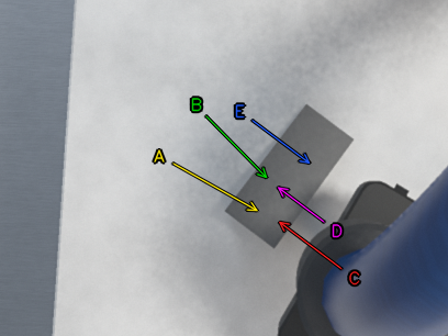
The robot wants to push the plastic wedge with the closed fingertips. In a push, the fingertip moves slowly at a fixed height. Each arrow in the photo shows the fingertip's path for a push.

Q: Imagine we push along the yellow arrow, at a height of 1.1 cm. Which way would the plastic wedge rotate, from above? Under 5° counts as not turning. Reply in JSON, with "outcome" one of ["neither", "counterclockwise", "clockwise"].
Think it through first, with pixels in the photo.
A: The push goes from (173, 163) to (256, 210).
In the photo, it goes mostly right.
The center of mass is at (279, 189).
The push's line passes below the center of mass.
Pushing right, below the center of mass, turns it counterclockwise.
Answer: {"outcome": "counterclockwise"}
